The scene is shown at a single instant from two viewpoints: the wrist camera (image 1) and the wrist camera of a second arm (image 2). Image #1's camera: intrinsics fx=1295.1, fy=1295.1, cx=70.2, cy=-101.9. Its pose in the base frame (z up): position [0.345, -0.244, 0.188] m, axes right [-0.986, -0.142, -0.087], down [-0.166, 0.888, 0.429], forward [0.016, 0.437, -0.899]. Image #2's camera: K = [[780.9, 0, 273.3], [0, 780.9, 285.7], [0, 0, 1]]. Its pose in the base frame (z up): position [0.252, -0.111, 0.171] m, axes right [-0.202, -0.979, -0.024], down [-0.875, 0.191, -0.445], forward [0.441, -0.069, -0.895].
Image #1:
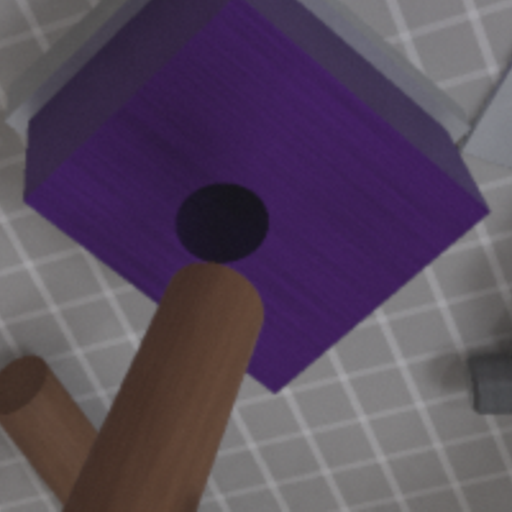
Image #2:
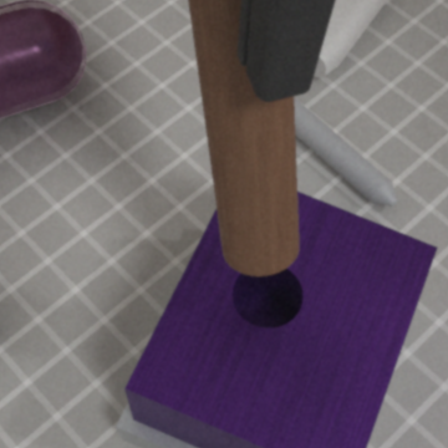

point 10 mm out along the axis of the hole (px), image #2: (272, 273)
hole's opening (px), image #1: (222, 223)
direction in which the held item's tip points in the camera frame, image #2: [0.05, 0.67, 0.74]
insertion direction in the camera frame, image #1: [0.00, -0.34, 0.94]
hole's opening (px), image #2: (267, 294)
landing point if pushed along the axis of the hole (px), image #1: (203, 234)
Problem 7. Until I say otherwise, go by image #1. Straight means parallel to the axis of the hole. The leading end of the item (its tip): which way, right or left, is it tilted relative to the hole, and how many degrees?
Right, 20°
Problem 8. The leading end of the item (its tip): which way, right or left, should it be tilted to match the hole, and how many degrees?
Left, 20°
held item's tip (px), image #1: (214, 304)
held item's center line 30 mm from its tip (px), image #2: (248, 105)
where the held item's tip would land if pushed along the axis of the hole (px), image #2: (254, 285)
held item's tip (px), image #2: (260, 247)
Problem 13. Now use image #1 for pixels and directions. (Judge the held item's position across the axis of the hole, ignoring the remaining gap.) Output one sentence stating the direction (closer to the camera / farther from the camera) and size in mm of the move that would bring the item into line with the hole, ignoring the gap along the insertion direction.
Move it 1.4 mm closer to the camera.
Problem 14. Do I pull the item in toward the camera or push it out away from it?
Pull it in toward the camera, 1.4 mm.
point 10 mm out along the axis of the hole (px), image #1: (229, 264)
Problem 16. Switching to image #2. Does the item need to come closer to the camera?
Yes.
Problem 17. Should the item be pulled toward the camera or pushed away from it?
pulled
